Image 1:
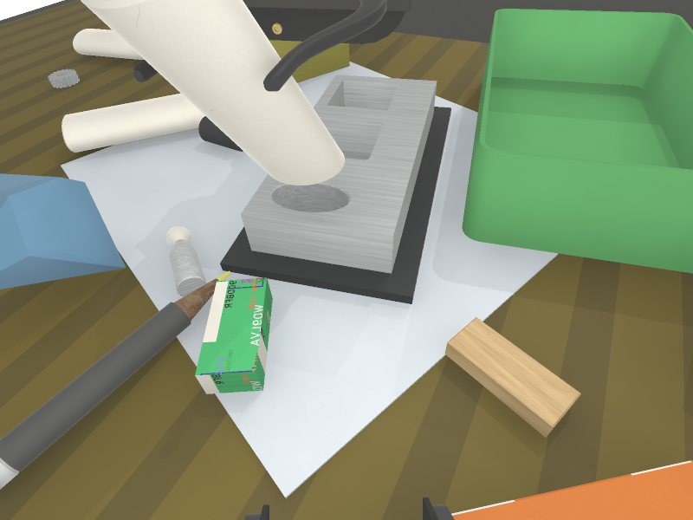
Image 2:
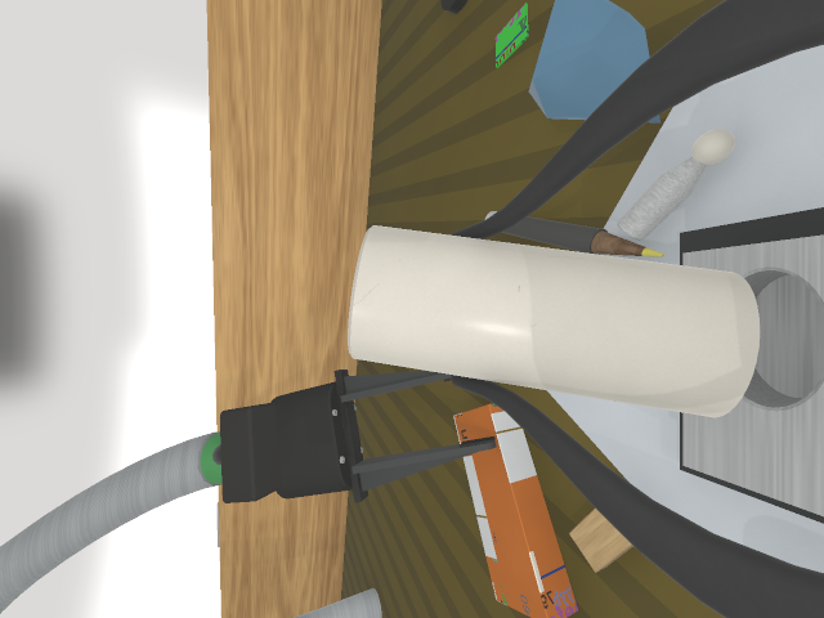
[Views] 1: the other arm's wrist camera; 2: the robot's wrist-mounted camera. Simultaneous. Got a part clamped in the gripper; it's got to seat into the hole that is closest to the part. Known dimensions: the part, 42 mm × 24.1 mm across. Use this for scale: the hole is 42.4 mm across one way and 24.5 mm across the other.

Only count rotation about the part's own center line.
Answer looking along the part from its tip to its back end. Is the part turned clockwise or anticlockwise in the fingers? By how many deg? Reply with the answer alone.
clockwise, 2.3°
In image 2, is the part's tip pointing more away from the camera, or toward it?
away
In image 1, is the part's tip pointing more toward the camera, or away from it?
away
